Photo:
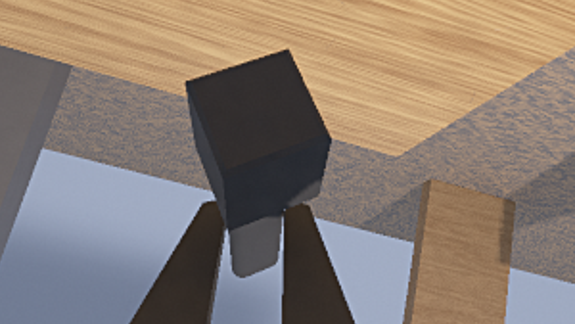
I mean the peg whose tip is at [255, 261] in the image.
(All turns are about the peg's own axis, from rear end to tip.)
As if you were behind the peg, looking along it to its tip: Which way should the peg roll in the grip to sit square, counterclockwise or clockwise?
Clockwise

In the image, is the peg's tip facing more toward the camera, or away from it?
Away

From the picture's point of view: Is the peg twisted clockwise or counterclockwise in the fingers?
Counterclockwise

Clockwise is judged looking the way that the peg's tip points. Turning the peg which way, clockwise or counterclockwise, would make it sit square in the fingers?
Clockwise
